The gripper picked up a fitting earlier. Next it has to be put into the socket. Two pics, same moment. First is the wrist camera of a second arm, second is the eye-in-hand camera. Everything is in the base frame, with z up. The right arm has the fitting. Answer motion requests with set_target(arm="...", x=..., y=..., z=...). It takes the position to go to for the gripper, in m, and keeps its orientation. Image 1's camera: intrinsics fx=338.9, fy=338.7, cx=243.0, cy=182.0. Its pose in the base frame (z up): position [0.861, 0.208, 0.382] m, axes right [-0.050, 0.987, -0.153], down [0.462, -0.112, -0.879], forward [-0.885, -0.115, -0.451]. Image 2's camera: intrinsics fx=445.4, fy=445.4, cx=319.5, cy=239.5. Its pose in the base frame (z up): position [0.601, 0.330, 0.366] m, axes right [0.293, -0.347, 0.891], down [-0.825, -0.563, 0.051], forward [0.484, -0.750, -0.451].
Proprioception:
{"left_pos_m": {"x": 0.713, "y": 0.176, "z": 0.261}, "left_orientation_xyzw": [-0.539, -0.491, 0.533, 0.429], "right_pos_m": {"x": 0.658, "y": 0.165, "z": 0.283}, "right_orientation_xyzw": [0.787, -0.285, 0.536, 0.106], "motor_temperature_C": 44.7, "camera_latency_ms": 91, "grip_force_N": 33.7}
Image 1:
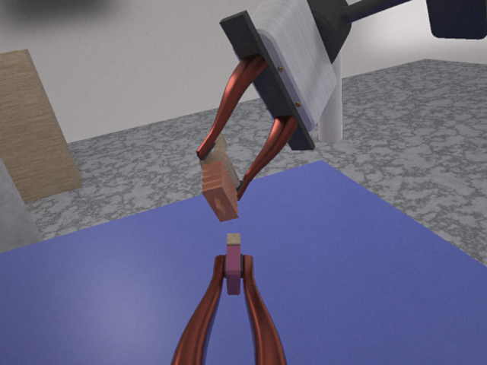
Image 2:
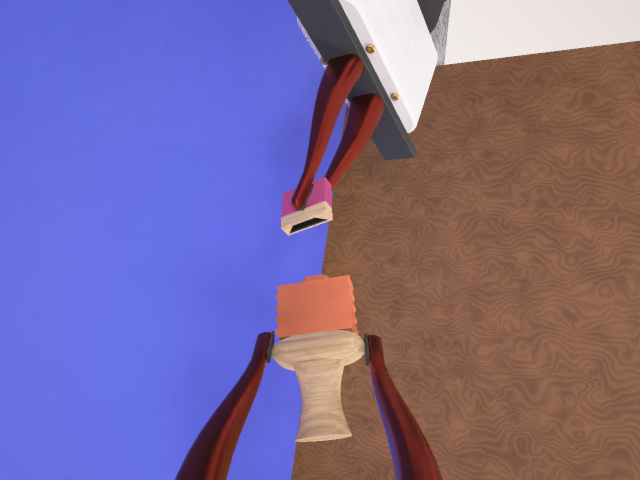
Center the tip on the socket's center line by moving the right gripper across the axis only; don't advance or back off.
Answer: set_target(arm="right", x=0.658, y=0.173, z=0.282)
